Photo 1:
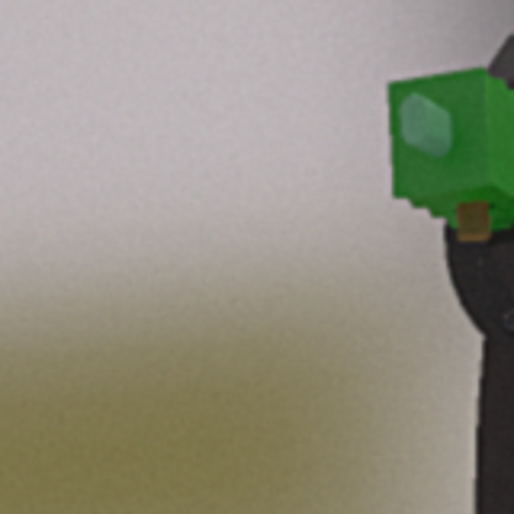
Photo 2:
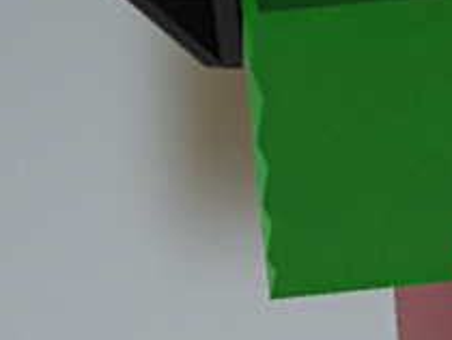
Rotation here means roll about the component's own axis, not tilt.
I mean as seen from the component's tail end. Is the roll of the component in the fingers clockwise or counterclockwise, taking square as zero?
counterclockwise
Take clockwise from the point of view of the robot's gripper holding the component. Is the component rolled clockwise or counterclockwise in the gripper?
counterclockwise
